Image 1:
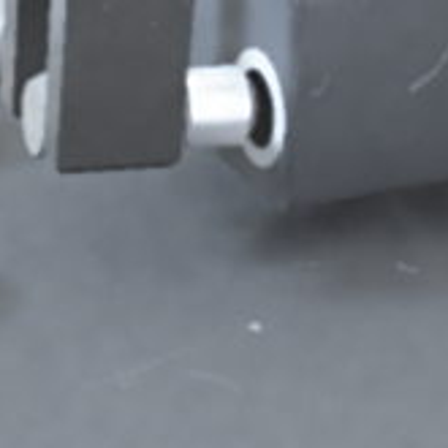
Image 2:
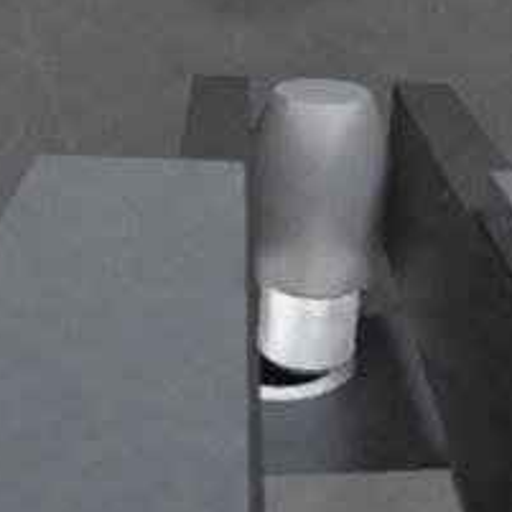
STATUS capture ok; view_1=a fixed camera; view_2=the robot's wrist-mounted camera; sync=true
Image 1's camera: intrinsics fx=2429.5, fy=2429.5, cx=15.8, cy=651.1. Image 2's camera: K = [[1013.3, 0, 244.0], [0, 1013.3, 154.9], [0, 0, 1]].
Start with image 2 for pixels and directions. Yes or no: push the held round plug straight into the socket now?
No. Tilt the held round plug's tail end 5 degrees left and 3 degrees to the far side, pivoting on its tip. Move the held round plug 3.0 mm left and 0.5 mm to the near side. Then push it straight in.
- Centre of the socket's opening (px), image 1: (257, 108)
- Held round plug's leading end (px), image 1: (246, 105)
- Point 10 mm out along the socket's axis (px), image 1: (203, 117)
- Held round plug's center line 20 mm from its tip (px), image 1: (134, 111)
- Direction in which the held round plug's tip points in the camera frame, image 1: [0.96, -0.11, 0.26]
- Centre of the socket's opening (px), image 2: (283, 363)
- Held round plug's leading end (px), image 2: (305, 356)
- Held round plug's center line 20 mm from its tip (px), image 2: (314, 222)
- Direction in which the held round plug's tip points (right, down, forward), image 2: [-0.04, 0.94, 0.33]
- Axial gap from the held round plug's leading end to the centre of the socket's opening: 0.7 mm
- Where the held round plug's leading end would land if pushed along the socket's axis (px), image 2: (305, 361)
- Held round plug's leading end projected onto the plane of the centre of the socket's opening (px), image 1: (249, 104)
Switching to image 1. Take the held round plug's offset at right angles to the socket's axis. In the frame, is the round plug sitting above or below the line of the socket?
Above
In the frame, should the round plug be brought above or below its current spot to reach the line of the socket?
Below
